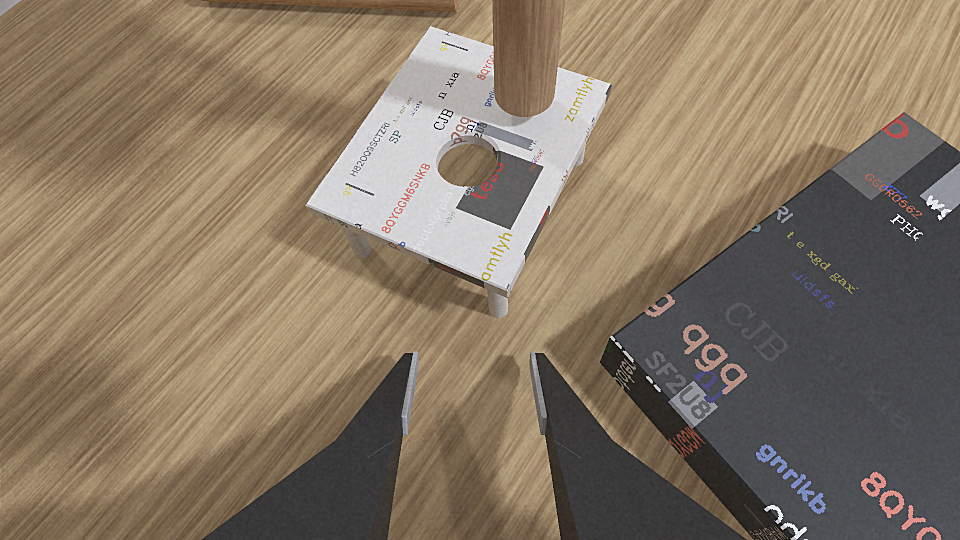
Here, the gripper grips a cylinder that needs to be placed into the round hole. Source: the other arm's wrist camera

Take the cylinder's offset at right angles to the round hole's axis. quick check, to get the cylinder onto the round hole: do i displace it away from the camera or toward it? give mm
toward the camera, 14.7 mm
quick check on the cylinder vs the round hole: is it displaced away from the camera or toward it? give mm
away from the camera, 14.7 mm
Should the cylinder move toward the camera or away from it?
toward
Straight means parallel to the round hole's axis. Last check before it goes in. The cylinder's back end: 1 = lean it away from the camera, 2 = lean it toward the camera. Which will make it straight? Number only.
1
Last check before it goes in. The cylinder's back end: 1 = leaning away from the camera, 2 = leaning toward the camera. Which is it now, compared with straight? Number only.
2
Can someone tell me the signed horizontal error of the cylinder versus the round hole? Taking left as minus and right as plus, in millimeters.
+14.9 mm
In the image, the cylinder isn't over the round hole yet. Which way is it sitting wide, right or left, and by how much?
Right, 14.9 mm
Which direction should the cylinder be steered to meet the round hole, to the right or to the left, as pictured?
It should be steered to the left.
